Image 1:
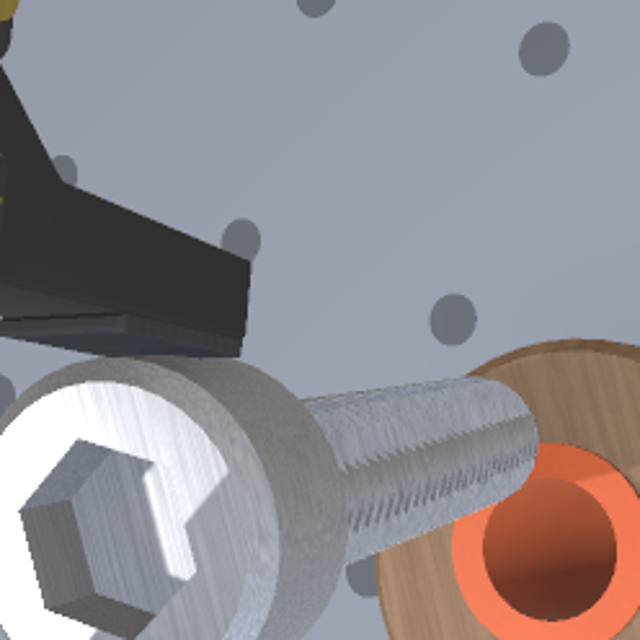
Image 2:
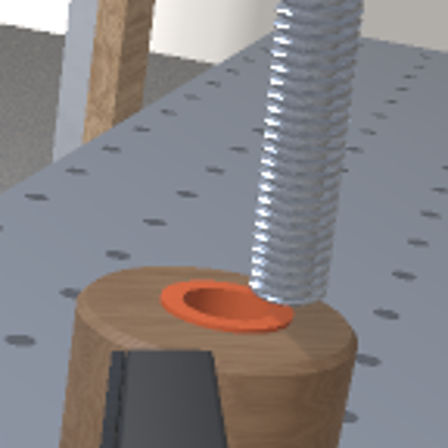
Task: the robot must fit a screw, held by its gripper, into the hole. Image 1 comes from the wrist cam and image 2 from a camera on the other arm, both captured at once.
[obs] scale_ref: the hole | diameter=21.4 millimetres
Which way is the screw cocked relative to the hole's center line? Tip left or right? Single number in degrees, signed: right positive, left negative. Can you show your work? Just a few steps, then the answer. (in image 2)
Tip at (288, 288)
50 mm back along its center line: (310, 92)
If it were straight, that would be at (324, 85)
The difference has a component of 13.0 px left
At about 4.35 px/mm, that's 13.0 / 4.35 = 3.0 mm
Its tail end leans asin(3.0 / 50) = 3° that way, so its tip points right
Final answer: 3
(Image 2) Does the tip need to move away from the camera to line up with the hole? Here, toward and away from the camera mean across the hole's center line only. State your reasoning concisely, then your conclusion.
Image 2: tip at (288, 288), hole at (227, 303)
Image 1: tip at (477, 440), hole at (548, 549)
Let g be the gap along the axis, d the offset away from image 2's camera, and s the offset to the right in image 2
s ≈ 13.9 mm
In image 2 it looks 6.0 mm out along the axis: 0.95 g + 0.32 d - 0.01 s = 6.0
In image 1 it looks 8.4 mm out along the axis: 0.38 g + 0.87 d - 0.31 s = 8.4
Solving: g = 1.8 mm, d = 13.8 mm
Final answer: No
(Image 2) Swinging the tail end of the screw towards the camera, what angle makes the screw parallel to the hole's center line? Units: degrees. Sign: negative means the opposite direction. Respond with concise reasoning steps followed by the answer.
If it were straight, the screw would be seen about 72° from end-on
It's seen about 63° from end-on
Its tail end leans 72 - 63 = 9° towards the camera, so its tip points away from the camera
Final answer: -9
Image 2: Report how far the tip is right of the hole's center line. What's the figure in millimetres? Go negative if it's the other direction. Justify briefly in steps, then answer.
Tip at (288, 288), hole at (227, 303)
Gap along the axis ≈ 1.7 mm
Pushed straight in, it lands at (286, 295)
Its miss has a component of 57.4 px right
Scale that way ≈ 4.14 px/mm
Offset = 57.4 / 4.14 = 13.9 mm
Final answer: 13.9
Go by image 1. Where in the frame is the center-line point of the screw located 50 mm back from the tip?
(362, 471)
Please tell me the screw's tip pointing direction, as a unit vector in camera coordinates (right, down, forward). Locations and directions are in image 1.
[0.41, -0.09, 0.91]
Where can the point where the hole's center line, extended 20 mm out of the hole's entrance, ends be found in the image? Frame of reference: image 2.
(240, 222)
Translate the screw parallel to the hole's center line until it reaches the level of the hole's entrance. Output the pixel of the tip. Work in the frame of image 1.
(482, 440)
